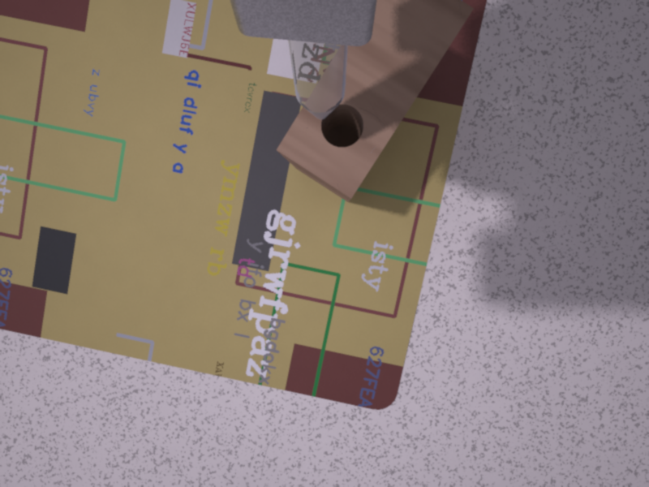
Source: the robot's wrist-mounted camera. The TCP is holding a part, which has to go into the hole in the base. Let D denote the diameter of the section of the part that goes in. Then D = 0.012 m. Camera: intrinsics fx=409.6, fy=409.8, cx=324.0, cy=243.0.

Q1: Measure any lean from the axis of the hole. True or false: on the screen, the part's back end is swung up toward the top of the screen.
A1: True

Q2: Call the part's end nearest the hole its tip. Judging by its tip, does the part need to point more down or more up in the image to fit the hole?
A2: up

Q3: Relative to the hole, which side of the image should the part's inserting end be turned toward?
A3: Right

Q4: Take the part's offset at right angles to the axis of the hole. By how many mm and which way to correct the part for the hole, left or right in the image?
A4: 5.7 mm right

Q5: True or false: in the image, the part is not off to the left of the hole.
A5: False

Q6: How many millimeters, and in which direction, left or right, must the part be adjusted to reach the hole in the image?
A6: 5.7 mm, right
